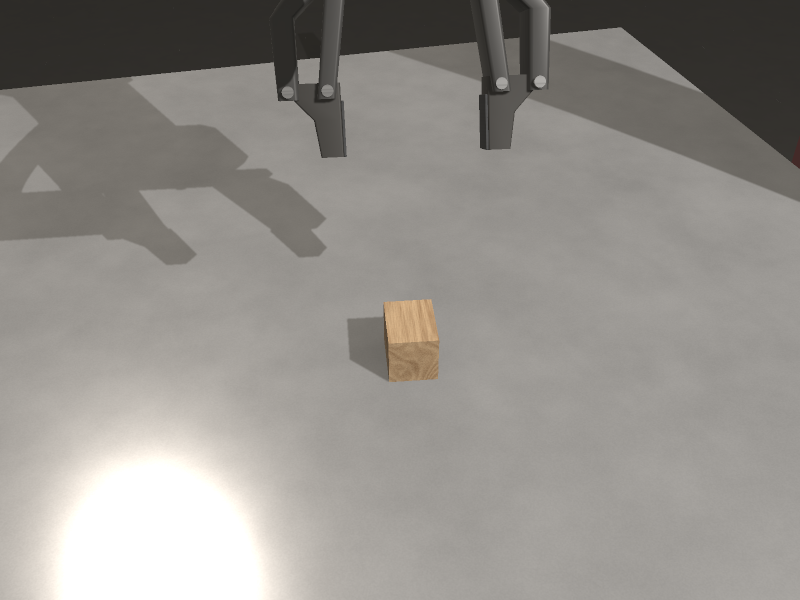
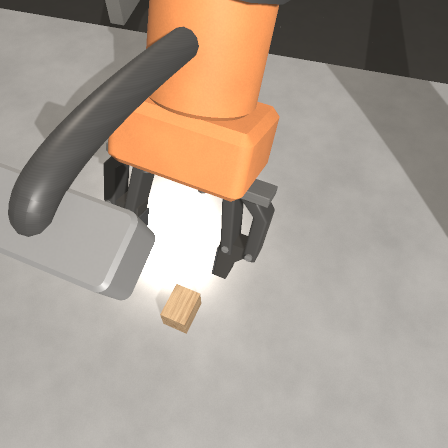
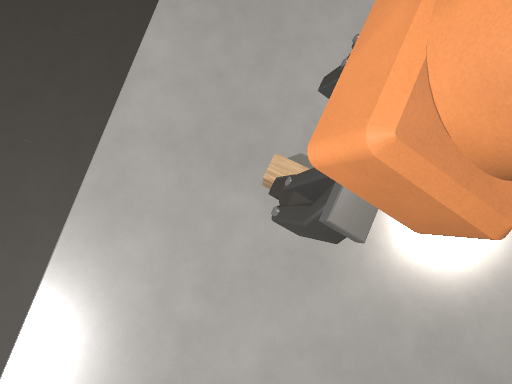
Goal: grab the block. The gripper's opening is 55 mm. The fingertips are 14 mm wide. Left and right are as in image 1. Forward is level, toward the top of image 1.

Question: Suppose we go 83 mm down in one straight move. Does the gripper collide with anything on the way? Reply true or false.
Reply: false
